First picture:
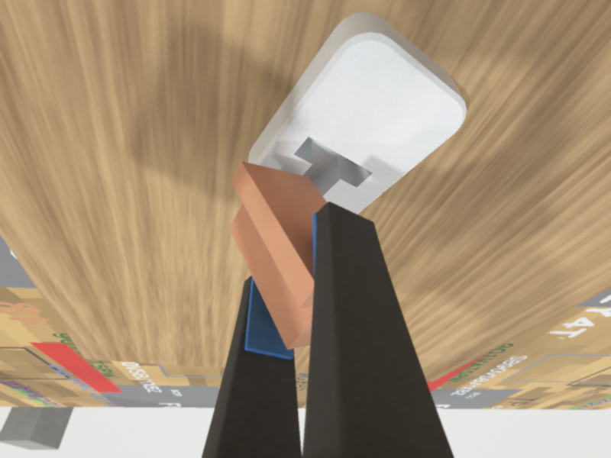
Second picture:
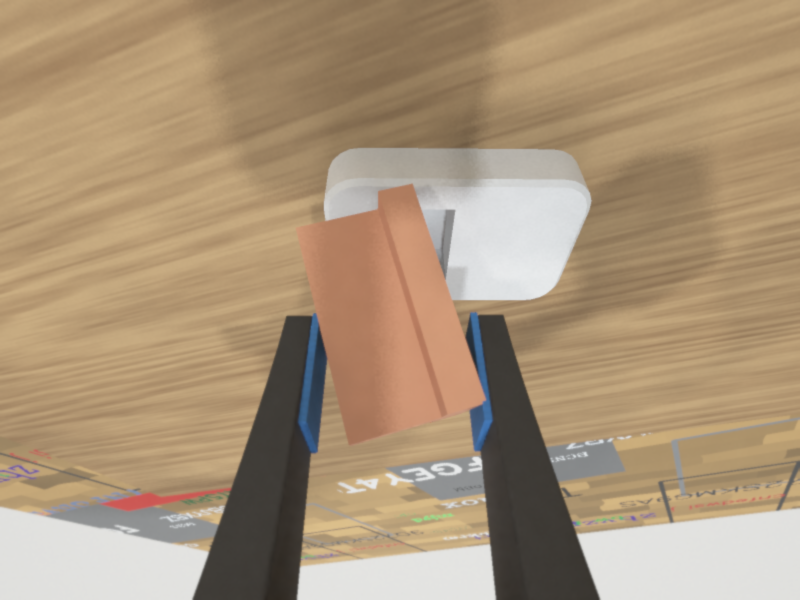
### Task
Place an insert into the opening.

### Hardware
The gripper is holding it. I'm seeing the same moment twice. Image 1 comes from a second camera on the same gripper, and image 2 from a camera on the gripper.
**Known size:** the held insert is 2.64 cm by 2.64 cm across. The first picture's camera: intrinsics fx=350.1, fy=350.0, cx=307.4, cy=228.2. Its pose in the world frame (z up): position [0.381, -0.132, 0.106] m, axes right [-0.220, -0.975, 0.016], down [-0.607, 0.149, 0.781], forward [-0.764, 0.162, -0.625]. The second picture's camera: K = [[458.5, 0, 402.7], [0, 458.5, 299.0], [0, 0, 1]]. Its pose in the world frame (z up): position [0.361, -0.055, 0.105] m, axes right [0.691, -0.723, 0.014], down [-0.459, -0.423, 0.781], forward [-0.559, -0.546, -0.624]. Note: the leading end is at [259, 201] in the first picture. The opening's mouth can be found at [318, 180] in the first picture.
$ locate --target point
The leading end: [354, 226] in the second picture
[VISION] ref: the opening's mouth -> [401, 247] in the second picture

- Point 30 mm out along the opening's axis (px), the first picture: [321, 249]
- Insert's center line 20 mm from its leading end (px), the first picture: [283, 242]
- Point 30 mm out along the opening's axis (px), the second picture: [402, 337]
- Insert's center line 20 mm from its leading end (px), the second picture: [376, 303]
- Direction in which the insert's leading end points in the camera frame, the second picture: [-0.28, -0.92, 0.28]
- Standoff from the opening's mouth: 9.7 mm
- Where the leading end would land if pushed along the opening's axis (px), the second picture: [356, 199]
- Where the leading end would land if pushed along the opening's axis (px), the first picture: [261, 181]

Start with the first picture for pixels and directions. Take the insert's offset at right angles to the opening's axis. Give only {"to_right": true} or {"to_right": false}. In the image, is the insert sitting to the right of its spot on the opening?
{"to_right": false}

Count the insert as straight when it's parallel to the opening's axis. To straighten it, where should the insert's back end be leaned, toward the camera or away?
It should be leaned away from the camera.

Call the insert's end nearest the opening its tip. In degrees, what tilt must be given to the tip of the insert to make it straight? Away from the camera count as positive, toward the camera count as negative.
-3°

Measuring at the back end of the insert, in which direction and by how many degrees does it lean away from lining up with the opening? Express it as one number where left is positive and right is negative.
-26°

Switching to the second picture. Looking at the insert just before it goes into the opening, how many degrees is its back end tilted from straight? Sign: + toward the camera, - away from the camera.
-20°

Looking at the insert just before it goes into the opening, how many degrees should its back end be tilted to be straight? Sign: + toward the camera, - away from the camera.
+20°

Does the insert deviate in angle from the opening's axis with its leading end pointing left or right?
Left

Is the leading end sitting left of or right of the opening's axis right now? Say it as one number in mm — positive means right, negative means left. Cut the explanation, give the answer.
-12.1

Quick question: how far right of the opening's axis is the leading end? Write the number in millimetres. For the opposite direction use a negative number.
-12.1

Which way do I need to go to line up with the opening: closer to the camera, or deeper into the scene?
Deeper into the scene.

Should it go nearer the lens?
No
